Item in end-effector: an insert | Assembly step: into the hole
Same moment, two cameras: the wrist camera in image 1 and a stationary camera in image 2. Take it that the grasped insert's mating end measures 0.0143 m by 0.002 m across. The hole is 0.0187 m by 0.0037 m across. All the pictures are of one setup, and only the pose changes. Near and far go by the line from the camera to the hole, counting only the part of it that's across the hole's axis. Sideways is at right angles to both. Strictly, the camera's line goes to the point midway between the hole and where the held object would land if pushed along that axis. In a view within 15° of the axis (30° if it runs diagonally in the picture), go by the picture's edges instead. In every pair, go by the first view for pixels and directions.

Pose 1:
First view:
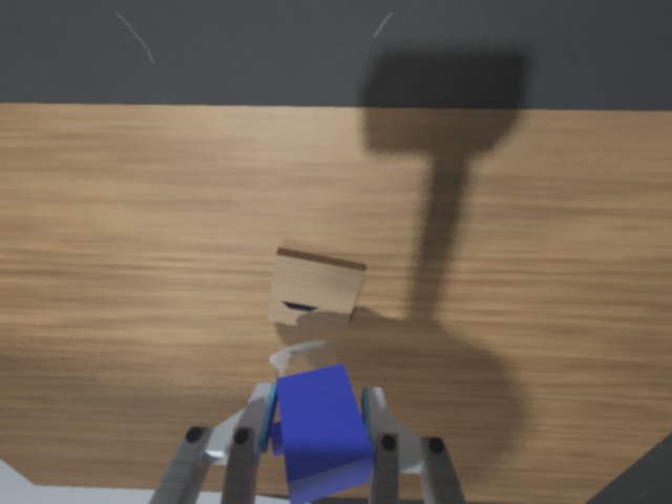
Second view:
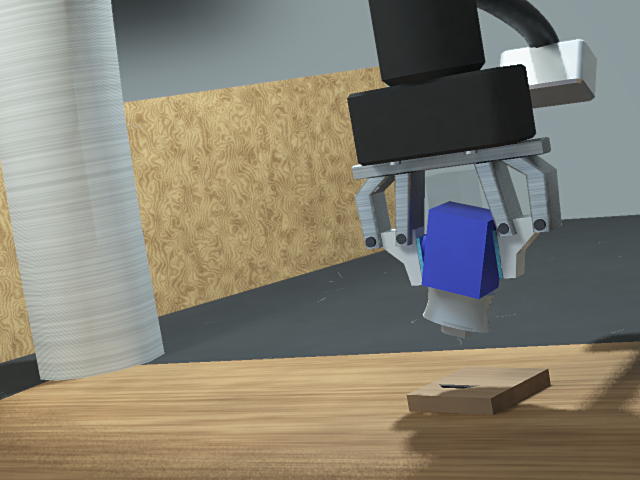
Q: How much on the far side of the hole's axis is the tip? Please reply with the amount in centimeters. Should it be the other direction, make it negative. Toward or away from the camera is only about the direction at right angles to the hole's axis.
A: 0.0

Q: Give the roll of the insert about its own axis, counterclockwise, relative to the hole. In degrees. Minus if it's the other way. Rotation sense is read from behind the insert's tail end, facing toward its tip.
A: 10
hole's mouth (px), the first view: (300, 307)
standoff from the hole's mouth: 2.2 cm

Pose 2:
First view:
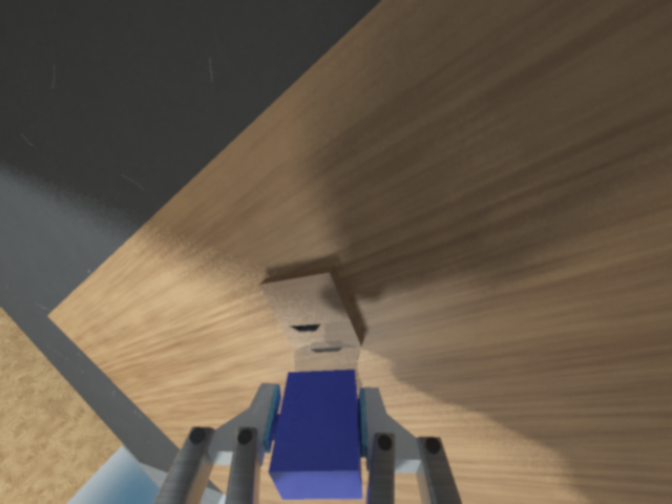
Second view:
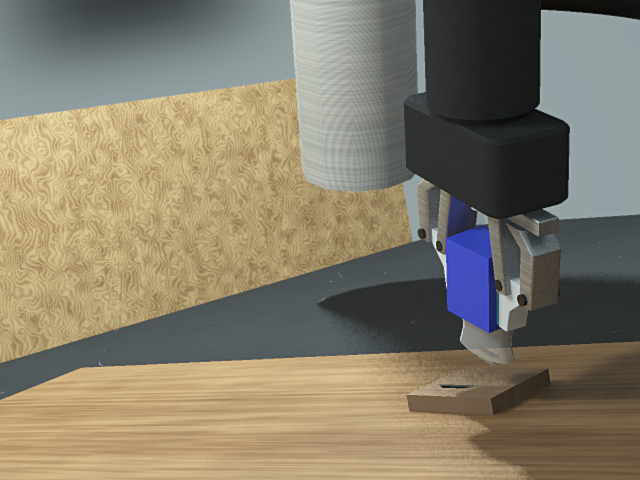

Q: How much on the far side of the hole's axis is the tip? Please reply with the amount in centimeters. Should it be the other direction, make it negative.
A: -1.3

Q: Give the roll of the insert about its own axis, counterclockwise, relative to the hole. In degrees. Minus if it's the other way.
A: -17
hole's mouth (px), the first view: (306, 328)
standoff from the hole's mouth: 1.2 cm

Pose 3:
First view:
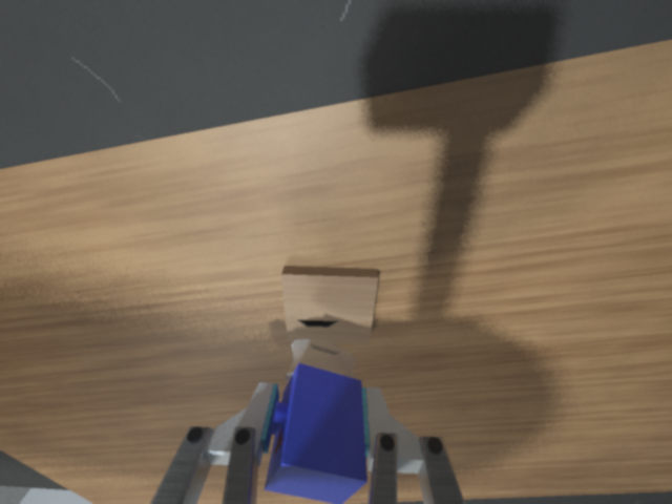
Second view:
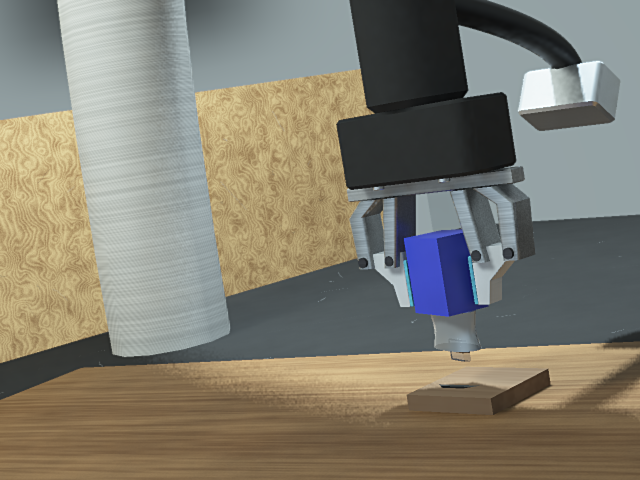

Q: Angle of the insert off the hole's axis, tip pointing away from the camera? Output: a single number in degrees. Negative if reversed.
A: 1

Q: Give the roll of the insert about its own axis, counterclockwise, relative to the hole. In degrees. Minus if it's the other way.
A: -21
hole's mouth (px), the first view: (317, 323)
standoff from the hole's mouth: 1.2 cm

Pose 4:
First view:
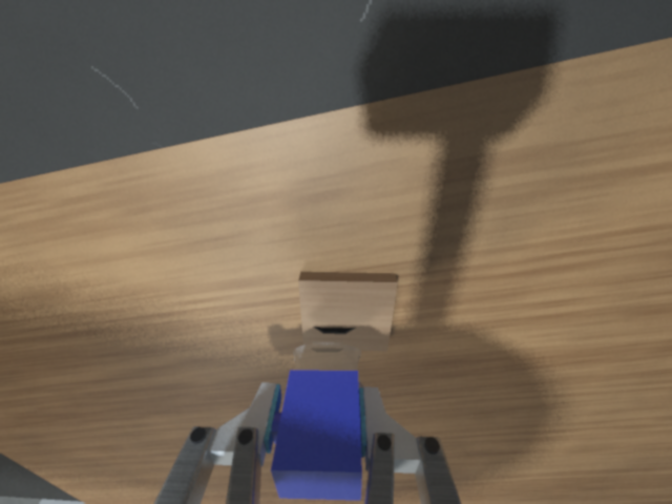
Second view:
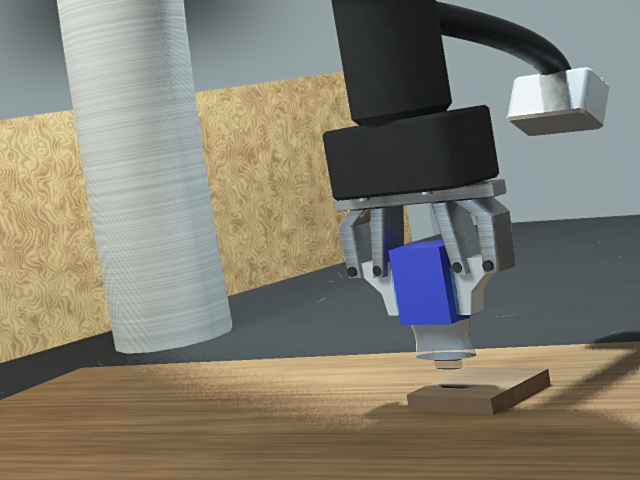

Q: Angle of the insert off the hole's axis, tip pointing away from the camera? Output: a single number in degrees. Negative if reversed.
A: 0

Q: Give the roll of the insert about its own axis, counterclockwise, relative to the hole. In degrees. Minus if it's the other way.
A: 2
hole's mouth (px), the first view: (334, 330)
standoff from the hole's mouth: 0.8 cm

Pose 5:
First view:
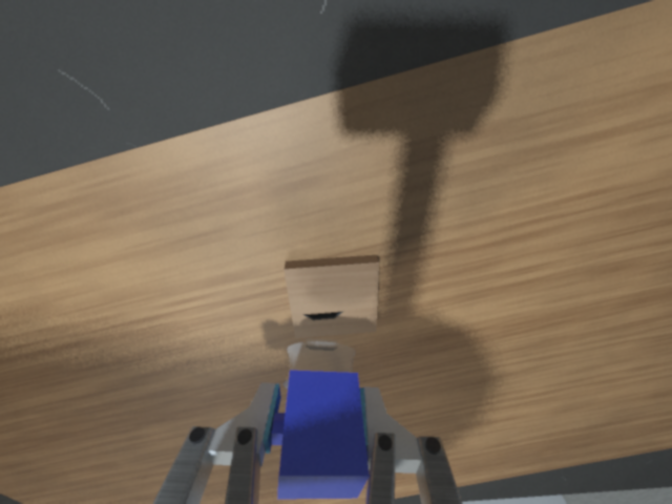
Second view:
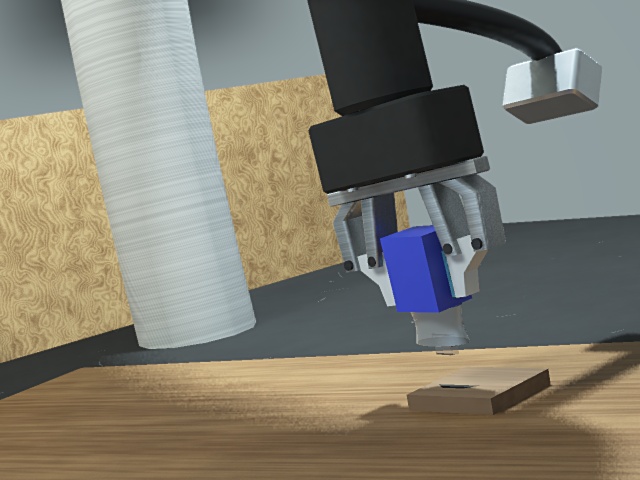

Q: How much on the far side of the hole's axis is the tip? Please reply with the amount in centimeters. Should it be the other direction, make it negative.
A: 0.1

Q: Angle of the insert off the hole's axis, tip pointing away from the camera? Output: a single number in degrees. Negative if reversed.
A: -4

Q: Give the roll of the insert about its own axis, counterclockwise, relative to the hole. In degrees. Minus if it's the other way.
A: -10
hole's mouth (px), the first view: (323, 316)
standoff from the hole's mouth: 1.4 cm
